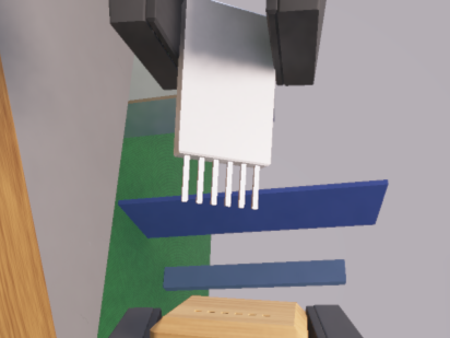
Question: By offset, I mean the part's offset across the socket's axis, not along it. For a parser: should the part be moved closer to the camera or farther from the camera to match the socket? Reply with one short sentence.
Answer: It should be moved farther from the camera.
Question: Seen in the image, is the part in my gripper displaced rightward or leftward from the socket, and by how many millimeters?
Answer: Leftward, 3 mm
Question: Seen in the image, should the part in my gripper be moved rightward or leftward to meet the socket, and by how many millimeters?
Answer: Rightward, 3 mm
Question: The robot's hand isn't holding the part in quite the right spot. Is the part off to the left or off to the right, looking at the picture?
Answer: It's off to the left.
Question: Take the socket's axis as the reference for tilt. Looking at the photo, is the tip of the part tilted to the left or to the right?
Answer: To the left.
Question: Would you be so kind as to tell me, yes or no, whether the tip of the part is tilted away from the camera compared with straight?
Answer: No
